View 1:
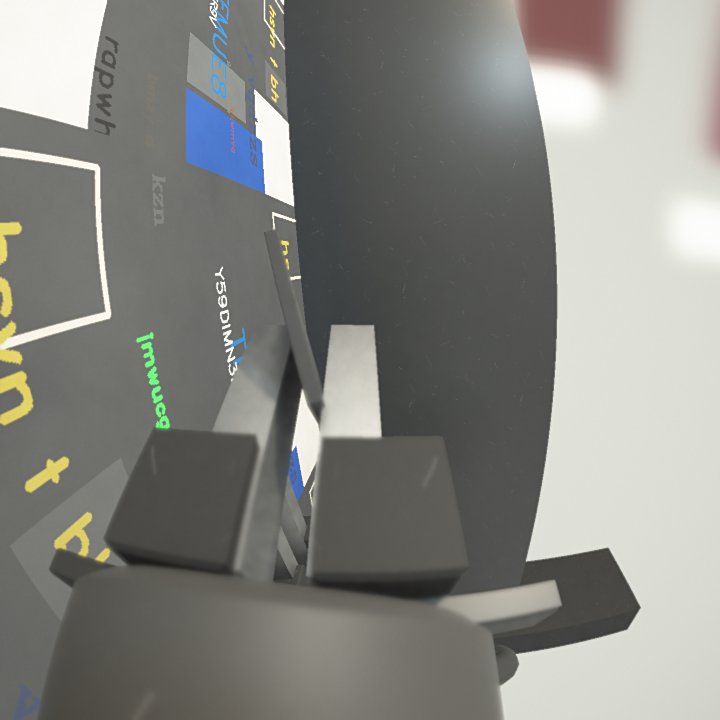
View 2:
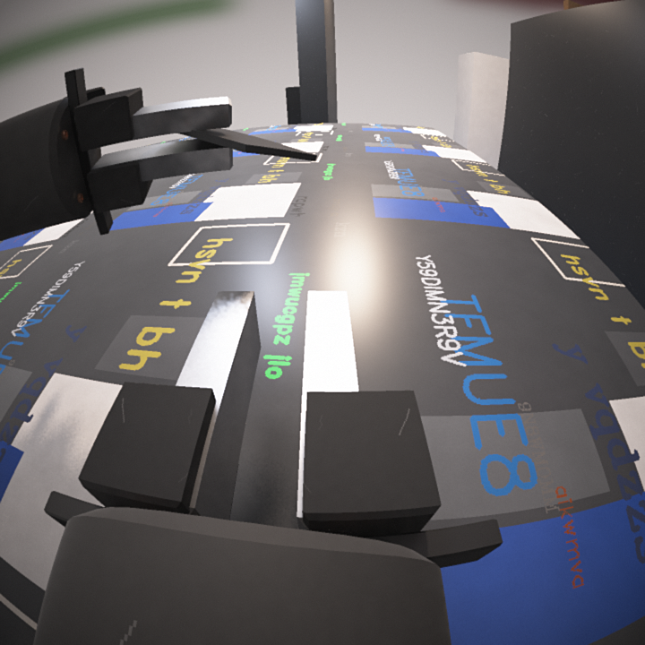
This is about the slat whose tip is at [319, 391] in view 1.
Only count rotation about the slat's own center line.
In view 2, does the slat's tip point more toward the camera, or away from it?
Toward
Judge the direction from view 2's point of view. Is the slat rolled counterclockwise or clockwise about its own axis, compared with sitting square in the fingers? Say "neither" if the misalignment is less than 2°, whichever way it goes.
Clockwise
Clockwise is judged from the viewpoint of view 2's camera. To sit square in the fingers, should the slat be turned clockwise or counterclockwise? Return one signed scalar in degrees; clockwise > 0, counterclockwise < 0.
-18
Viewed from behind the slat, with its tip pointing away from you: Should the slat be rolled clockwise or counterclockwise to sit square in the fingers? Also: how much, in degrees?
18° clockwise
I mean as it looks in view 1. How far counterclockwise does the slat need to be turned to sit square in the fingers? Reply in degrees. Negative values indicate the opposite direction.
-18
